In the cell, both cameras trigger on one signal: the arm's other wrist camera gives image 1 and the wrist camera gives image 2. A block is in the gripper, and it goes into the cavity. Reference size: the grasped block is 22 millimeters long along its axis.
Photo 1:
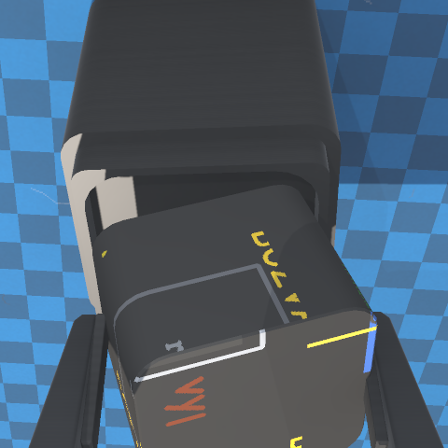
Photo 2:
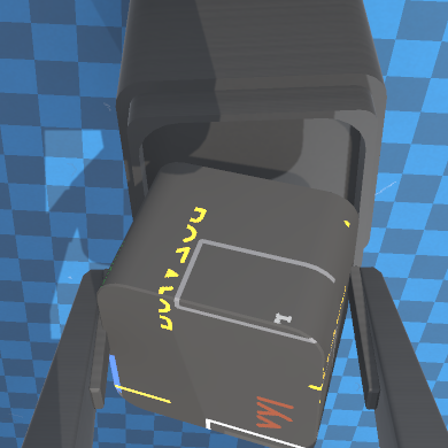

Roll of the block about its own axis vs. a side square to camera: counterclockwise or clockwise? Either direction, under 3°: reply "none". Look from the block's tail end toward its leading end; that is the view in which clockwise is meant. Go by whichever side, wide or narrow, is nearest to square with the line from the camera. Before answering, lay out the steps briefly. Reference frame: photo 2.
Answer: Across its leading end, its midline runs from [162, 224] to [353, 267]
Square to the camera, that would run from [163, 210] to [349, 280]
So it's rolled about 12° counterclockwise
Answer: counterclockwise
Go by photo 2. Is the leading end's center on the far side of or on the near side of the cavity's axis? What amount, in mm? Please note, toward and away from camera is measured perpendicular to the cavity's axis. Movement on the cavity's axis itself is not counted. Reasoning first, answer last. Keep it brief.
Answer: Photo 2: leading end at [254, 244], cavity at [251, 202]
Photo 1: leading end at [202, 279], cavity at [204, 257]
Let g be the gap along the axis, d the offset away from photo 2's camera, and s the offset to the right in photo 2
s ≈ 0.0 mm
In photo 2 it looks 6.0 mm out along the axis: 0.72 g + 0.7 d = 6.0
In photo 1 it looks 2.9 mm out along the axis: 0.73 g - 0.69 d + 0.05 s = 2.9
Solving: g = 6.1 mm, d = 2.3 mm
Answer: far side, 2.3 mm
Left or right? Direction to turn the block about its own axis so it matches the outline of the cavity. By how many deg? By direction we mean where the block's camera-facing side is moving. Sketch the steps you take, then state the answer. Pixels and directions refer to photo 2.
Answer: Across its leading end, its midline runs from [162, 224] to [353, 267]
Matched to the cavity, that would run from [162, 225] to [353, 266]
So it's rolled about 1° right
Answer: left, 1°
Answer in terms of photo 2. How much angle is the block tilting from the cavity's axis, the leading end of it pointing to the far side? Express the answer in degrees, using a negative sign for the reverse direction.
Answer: 0
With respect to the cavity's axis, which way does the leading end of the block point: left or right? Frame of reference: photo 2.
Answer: right
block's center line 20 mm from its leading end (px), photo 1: [253, 399]
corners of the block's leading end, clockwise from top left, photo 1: [87, 227], [304, 176], [297, 322], [111, 370]
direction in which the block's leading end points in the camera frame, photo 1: [-0.26, -0.60, 0.76]
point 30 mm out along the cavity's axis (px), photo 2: [261, 384]
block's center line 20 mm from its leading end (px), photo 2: [212, 362]
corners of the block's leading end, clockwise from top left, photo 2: [155, 155], [362, 196], [345, 326], [168, 283]
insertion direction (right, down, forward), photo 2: [0.04, -0.65, 0.76]
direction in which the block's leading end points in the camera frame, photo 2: [0.34, -0.64, 0.68]
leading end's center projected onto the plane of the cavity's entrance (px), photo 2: [252, 213]
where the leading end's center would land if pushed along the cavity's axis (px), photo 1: [202, 245]
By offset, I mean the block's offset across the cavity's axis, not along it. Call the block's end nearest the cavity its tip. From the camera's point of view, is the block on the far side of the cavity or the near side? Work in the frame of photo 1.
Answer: The near side
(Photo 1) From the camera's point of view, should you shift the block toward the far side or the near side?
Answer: The far side
